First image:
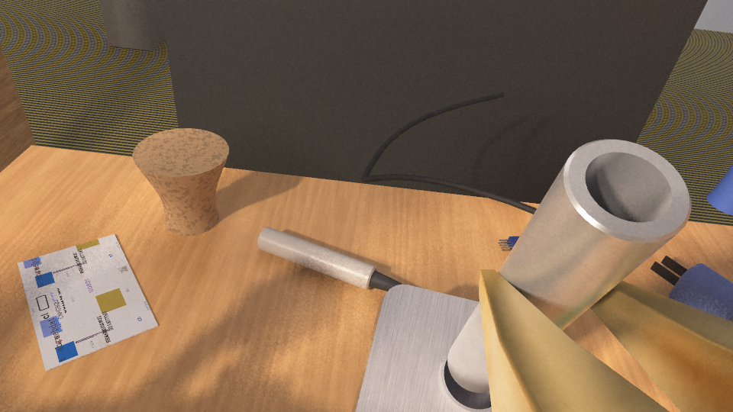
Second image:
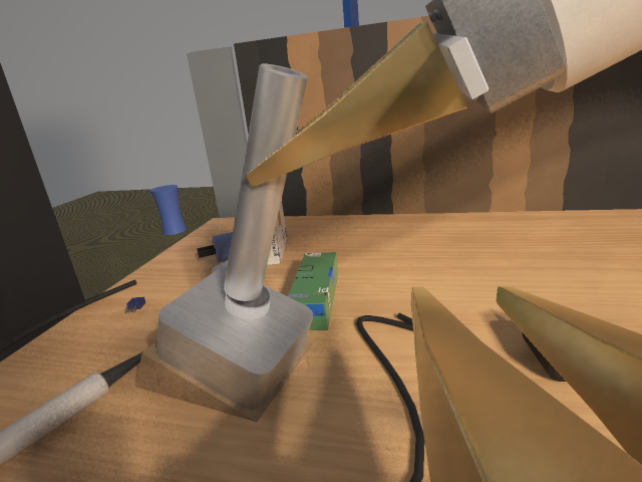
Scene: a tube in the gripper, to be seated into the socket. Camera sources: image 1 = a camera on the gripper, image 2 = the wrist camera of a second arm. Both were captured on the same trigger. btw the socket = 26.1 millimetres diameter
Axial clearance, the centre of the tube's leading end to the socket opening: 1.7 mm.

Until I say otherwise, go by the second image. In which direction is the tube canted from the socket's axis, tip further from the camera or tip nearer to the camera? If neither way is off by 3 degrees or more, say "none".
none
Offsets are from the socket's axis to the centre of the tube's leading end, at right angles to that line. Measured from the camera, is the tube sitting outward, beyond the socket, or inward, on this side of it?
Outward
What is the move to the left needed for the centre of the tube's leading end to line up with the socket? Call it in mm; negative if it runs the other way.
-4.5
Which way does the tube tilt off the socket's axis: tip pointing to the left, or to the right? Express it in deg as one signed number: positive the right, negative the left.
-0.2
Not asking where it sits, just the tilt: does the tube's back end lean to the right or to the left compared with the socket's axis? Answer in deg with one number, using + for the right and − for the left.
0.2
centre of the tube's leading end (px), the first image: (475,363)
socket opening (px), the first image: (475,375)
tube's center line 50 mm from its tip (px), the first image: (508,324)
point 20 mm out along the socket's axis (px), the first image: (486,363)
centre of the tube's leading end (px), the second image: (242,289)
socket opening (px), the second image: (249,293)
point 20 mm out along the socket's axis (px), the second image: (254,268)
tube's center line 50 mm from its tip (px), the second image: (255,220)
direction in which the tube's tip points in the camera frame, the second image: [-0.24, 0.85, 0.47]
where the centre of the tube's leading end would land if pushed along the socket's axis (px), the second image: (242,291)
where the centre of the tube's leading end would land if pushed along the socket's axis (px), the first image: (475,364)
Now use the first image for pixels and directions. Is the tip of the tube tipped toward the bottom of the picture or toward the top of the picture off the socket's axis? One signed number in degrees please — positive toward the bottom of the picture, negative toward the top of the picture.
-0.1
